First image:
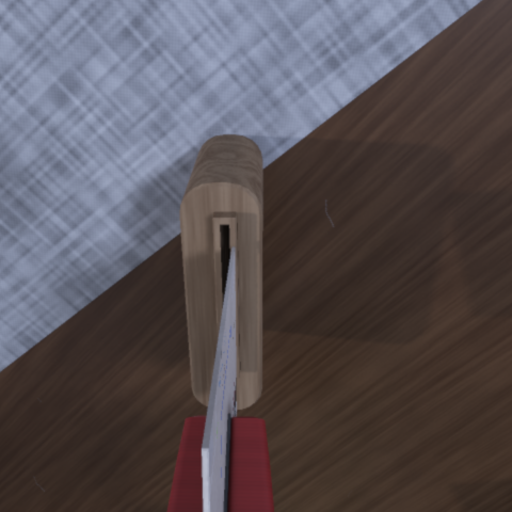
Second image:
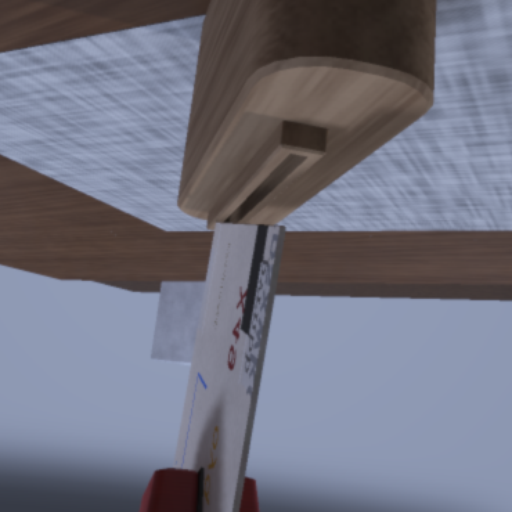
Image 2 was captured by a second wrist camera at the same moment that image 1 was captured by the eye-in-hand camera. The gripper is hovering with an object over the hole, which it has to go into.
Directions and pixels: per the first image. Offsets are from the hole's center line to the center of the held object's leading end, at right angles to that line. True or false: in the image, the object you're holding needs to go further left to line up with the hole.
True
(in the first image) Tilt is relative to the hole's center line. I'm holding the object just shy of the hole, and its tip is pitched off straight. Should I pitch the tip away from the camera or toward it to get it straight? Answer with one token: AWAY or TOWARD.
TOWARD
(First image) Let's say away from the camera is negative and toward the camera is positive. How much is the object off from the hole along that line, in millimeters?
-5.3 mm
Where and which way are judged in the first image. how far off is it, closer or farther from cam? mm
farther, 5.3 mm
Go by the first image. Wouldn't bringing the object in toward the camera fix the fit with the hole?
Yes
